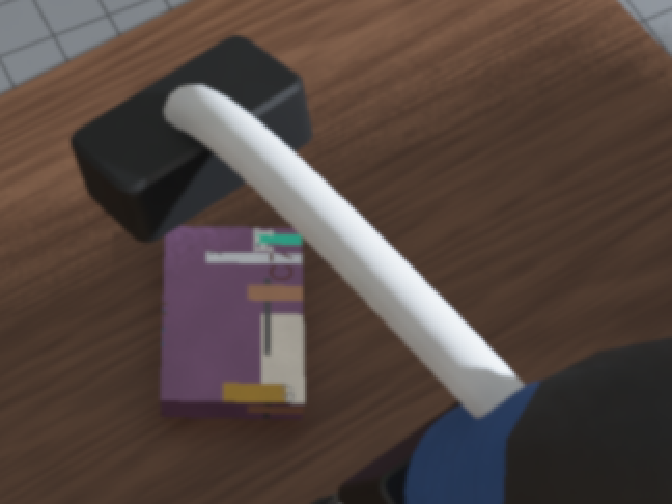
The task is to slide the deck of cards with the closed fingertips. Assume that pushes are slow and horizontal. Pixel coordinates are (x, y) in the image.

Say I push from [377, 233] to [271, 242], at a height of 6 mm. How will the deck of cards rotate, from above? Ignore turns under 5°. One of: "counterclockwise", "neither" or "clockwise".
counterclockwise
